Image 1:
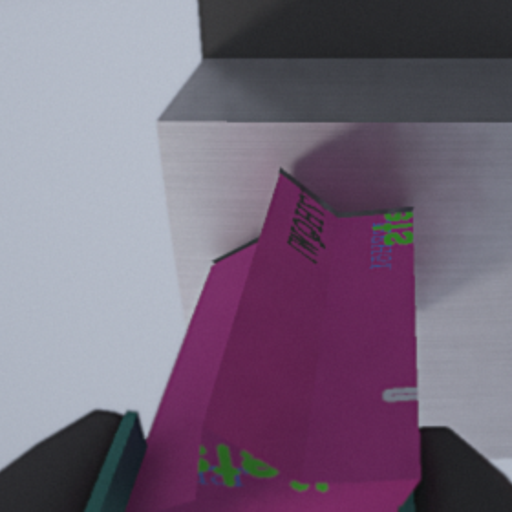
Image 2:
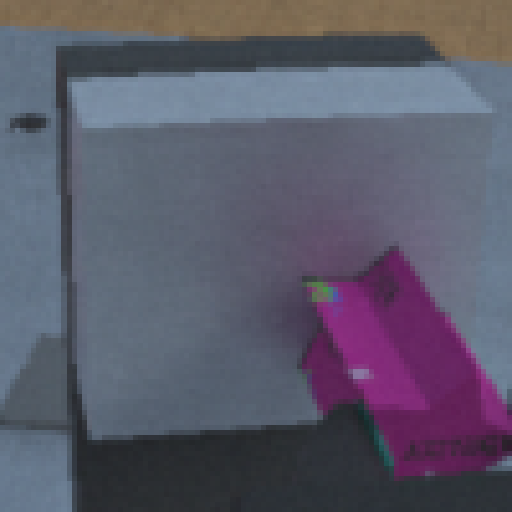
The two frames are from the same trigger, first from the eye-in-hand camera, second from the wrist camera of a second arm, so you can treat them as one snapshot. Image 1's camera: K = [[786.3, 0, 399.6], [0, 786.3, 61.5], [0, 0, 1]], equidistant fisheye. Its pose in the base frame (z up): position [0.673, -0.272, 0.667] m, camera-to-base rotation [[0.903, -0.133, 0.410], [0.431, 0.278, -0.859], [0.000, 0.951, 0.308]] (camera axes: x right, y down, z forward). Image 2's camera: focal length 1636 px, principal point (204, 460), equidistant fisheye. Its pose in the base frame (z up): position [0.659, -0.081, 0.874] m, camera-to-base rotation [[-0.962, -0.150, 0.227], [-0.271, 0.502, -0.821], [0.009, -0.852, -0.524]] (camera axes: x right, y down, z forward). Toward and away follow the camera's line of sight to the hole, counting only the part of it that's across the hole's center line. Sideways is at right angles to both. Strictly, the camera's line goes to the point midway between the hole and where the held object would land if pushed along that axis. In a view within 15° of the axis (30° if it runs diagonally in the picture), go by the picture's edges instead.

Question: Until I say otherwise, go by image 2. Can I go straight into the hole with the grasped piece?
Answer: Yes. It's lined up and straight, so push it straight in.
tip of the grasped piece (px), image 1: (321, 268)
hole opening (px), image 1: (321, 264)
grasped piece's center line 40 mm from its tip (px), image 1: (289, 470)
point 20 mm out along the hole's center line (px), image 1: (308, 348)
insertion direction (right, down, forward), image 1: [0.00, -0.31, 0.95]
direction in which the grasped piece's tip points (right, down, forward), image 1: [0.00, -0.31, 0.95]
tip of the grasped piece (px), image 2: (368, 321)
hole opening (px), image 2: (366, 318)
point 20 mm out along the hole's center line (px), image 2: (393, 366)
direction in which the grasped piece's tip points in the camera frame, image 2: [-0.17, -0.52, 0.84]
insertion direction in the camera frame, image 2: [-0.17, -0.52, 0.84]
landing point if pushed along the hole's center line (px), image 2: (366, 318)
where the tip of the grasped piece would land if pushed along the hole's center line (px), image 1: (321, 264)
